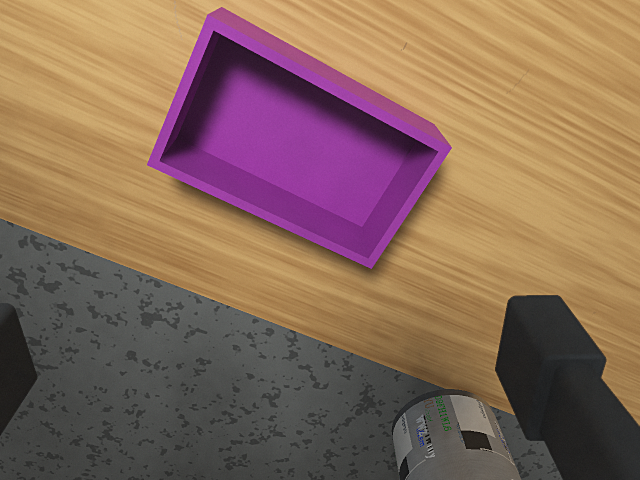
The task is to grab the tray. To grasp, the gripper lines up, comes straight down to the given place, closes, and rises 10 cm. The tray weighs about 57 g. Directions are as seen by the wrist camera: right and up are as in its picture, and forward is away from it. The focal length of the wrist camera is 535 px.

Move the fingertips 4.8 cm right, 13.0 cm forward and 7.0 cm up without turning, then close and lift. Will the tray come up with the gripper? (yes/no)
yes

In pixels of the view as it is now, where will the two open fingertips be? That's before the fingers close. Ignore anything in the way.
[296, 128] and [509, 126]

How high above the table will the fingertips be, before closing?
1.2 cm

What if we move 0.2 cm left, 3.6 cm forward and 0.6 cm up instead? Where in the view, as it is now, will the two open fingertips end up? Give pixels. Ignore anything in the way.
[94, 295] and [449, 290]

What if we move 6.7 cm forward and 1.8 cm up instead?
[139, 248] and [431, 244]
